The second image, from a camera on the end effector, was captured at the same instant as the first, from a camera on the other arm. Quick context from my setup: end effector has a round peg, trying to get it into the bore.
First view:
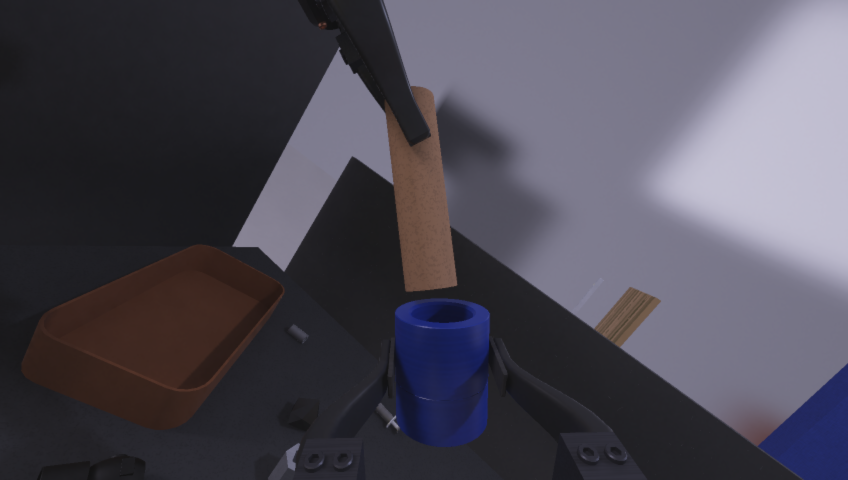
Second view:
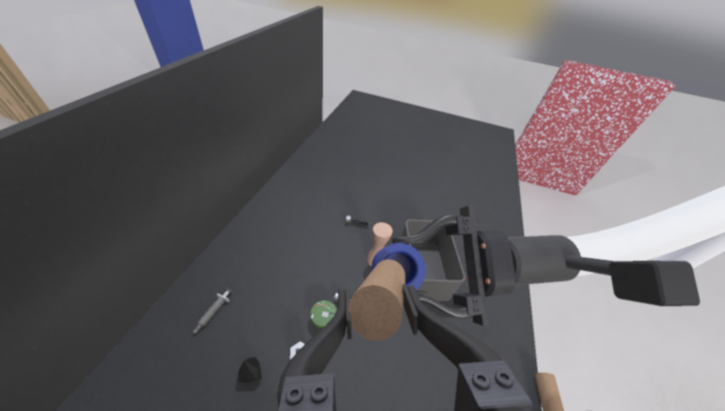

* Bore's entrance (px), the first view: (441, 311)
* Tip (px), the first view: (431, 287)
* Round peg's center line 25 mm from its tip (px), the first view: (425, 241)
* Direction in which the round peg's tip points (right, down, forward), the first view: [0.12, 0.99, -0.07]
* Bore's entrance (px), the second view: (400, 269)
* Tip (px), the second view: (389, 275)
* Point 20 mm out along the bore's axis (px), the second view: (403, 270)
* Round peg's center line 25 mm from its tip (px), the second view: (386, 281)
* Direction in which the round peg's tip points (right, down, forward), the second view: [0.18, 0.05, 0.98]
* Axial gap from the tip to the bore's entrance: 9.1 mm
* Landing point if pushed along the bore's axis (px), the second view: (387, 274)
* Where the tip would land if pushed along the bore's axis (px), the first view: (431, 304)

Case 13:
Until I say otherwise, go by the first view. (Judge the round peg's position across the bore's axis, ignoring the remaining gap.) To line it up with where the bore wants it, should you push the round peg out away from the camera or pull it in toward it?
Pull in

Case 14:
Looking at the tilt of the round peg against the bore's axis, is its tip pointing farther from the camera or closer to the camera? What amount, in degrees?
10° closer

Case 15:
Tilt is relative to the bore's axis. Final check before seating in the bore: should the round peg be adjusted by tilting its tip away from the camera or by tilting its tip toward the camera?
It should be adjusted by tilting its tip 10° away from the camera.

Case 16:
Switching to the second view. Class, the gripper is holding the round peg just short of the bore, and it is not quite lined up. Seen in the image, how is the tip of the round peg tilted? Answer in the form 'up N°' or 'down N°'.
up 7°

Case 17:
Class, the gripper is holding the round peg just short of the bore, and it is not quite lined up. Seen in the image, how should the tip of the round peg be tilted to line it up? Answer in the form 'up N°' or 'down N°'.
down 7°

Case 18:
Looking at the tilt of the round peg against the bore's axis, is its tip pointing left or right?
Right

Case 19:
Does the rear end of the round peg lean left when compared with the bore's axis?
Yes
